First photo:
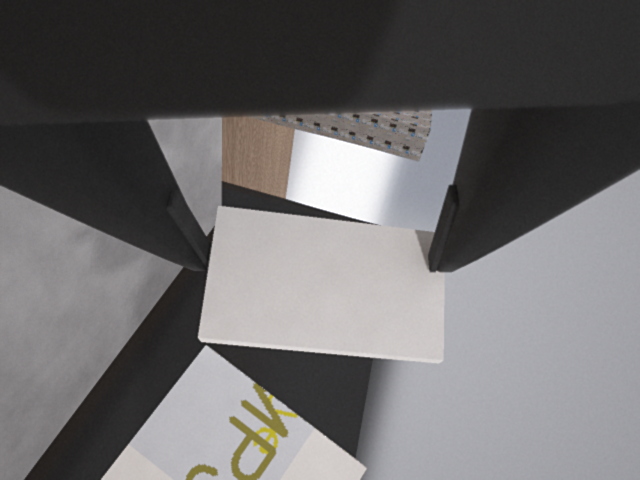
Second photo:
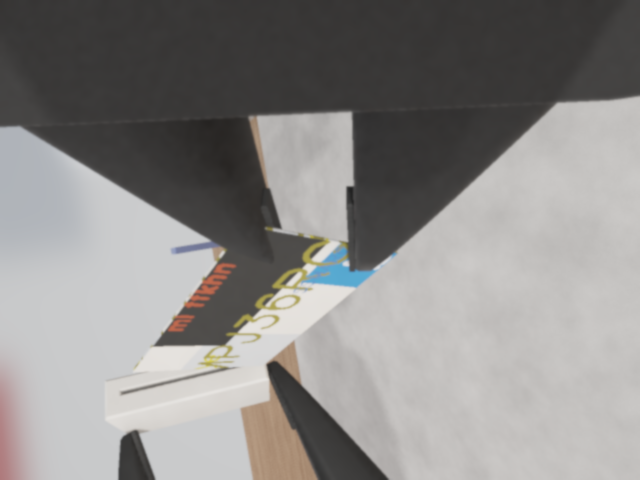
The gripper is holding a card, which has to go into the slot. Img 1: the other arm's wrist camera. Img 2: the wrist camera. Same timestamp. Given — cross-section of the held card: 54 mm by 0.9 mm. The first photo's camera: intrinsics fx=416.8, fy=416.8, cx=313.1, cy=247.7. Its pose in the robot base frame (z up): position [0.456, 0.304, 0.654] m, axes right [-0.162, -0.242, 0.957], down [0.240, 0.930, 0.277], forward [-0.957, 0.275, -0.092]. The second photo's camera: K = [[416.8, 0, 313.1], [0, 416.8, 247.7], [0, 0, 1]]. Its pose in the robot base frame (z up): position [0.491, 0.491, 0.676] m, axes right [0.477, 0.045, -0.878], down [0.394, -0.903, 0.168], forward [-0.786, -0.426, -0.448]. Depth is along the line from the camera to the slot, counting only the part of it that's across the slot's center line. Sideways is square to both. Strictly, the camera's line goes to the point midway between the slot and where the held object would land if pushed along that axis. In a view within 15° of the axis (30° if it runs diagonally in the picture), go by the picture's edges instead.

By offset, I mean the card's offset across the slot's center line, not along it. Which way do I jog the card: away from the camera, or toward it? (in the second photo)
away

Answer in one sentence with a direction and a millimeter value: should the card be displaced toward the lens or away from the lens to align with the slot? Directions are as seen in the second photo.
It should be displaced 5.0 mm away from the lens.

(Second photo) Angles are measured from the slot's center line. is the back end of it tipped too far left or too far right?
right

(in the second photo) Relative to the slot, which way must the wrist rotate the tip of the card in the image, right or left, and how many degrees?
Right, 30 degrees

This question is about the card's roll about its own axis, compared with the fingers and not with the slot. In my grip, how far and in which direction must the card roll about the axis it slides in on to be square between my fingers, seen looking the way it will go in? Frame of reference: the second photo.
24° clockwise

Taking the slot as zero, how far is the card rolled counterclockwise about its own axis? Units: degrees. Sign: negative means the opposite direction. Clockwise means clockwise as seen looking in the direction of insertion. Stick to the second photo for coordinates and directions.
0

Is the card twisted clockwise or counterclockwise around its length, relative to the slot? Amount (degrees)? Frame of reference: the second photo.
0°

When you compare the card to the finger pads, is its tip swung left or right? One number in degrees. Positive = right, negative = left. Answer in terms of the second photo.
-39
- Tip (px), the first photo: (285, 405)
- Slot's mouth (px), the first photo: (317, 352)
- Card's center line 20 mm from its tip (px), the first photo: (238, 472)
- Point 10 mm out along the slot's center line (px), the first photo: (314, 389)
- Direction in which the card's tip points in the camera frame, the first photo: [0.59, -0.77, 0.24]
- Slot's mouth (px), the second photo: (189, 376)
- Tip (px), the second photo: (204, 367)
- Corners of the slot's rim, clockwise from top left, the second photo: (121, 390), (251, 359), (252, 363), (121, 394)
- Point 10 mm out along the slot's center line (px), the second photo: (185, 369)
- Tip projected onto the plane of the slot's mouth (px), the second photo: (208, 378)
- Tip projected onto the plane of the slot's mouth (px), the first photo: (290, 349)

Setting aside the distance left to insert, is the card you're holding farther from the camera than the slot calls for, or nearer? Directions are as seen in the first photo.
Nearer

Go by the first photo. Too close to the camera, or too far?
Too close.
